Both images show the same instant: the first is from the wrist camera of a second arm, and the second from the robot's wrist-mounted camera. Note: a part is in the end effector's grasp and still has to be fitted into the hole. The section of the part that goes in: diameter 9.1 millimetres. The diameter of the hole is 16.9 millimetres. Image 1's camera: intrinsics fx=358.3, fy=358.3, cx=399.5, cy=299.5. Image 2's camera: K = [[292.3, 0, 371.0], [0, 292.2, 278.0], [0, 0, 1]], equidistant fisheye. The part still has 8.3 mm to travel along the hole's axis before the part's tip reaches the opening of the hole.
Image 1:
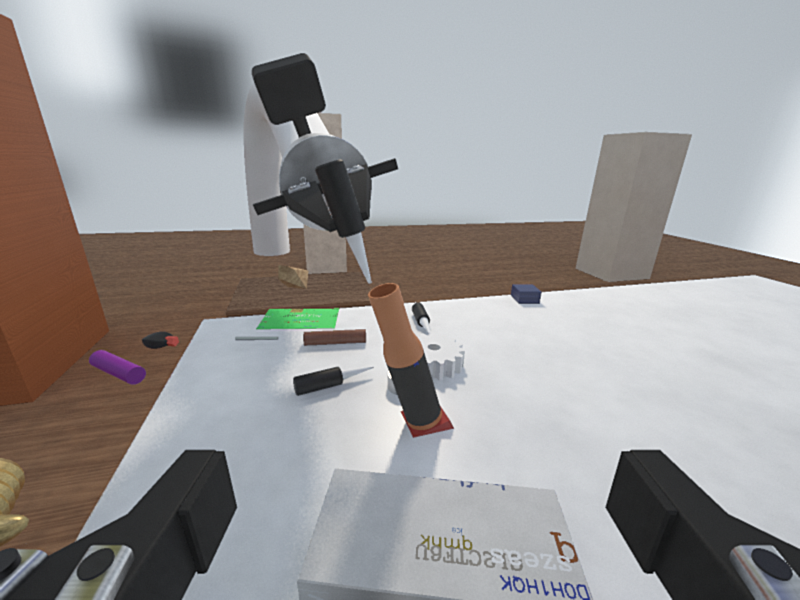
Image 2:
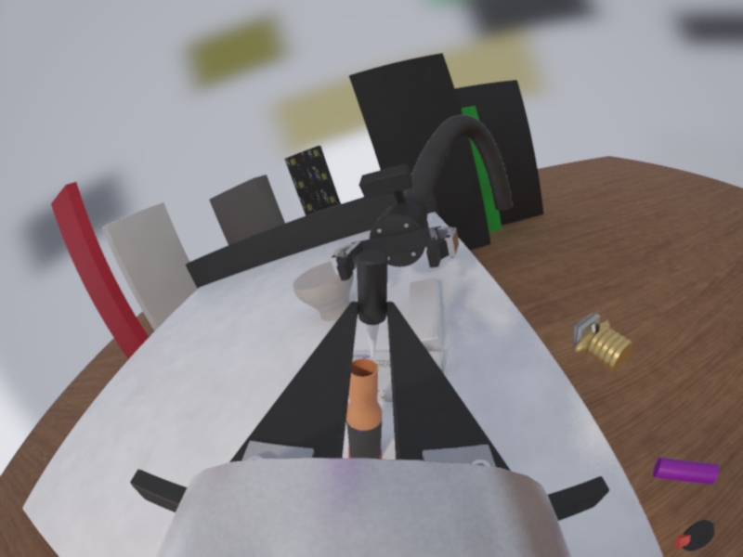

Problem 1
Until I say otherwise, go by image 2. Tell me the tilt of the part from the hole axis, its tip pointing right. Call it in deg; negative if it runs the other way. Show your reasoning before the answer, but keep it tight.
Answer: Tip at [372, 355]
50 mm back along its center line: [372, 287]
If it were straight, that would be at [372, 281]
The difference has a component of 0.7 px left
At about 1.91 px/mm, that's 0.7 / 1.91 = 0.4 mm
Its tail end leans asin(0.4 / 50) = 0° that way
So: 0

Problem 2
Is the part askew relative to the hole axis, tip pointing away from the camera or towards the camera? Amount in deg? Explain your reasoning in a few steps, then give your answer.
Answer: If it were straight, the part would be seen about 51° from end-on
It's seen about 45° from end-on
Its tail end leans 51 - 45 = 6° towards the camera, so its tip points away from the camera
So: 6° away

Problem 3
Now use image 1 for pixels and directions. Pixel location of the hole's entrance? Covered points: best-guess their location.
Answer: [383, 290]

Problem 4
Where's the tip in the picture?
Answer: [370, 283]

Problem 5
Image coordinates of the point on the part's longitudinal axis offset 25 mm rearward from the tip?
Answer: [355, 242]

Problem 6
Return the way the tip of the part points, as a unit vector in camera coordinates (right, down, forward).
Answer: [0.29, 0.90, 0.34]

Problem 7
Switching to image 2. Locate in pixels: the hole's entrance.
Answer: [362, 367]

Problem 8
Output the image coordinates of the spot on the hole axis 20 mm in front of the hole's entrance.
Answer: [362, 342]

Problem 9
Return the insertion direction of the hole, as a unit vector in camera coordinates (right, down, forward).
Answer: [0.00, 0.91, 0.40]

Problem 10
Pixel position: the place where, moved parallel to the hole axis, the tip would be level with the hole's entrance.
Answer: [372, 365]

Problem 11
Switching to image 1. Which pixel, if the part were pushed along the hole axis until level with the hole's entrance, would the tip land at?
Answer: [374, 295]
